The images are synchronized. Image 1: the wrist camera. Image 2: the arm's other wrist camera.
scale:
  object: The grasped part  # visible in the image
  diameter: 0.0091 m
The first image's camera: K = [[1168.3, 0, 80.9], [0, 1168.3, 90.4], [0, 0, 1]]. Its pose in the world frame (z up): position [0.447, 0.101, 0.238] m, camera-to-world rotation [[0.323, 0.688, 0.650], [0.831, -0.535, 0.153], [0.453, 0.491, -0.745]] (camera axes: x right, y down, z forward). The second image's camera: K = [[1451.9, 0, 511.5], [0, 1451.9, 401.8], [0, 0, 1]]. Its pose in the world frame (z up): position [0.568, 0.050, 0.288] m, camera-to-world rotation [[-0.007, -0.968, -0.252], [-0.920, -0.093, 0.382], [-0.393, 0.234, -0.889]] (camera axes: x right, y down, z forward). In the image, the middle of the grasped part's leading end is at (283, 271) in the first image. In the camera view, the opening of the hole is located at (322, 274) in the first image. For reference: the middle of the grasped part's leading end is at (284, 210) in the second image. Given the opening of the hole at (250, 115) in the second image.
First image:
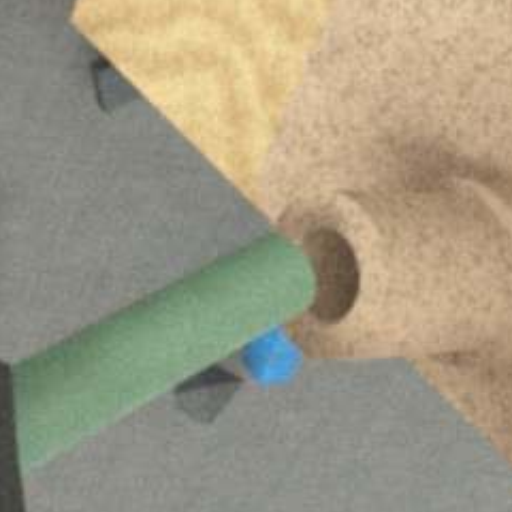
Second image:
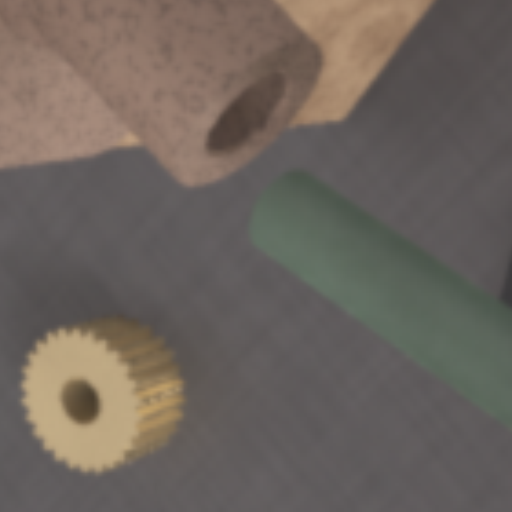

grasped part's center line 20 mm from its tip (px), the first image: (145, 347)
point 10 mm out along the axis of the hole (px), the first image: (258, 276)
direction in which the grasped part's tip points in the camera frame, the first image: [0.78, -0.29, 0.55]
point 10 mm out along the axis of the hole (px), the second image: (315, 183)
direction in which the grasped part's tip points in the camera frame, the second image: [-0.74, -0.53, 0.42]
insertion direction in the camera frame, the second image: [-0.69, -0.72, 0.11]
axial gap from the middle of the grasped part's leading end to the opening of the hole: 10.2 mm
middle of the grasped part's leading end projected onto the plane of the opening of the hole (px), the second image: (216, 139)
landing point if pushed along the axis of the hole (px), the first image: (350, 270)
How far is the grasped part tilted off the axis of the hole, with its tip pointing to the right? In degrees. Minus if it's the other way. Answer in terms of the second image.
-10
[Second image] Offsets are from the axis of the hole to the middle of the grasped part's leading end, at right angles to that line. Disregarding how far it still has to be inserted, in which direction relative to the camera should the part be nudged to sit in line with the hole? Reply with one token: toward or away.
away
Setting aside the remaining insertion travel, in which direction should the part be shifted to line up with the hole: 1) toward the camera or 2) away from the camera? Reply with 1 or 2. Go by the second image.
2
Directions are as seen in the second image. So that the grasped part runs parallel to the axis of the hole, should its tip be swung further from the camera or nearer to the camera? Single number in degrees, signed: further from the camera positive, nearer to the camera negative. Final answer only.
-19
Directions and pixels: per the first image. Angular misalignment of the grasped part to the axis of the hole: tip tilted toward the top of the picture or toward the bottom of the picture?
up
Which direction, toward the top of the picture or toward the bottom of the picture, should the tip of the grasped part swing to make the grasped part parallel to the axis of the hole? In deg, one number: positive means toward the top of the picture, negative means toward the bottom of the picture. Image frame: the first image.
-21
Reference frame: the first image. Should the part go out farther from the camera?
Yes
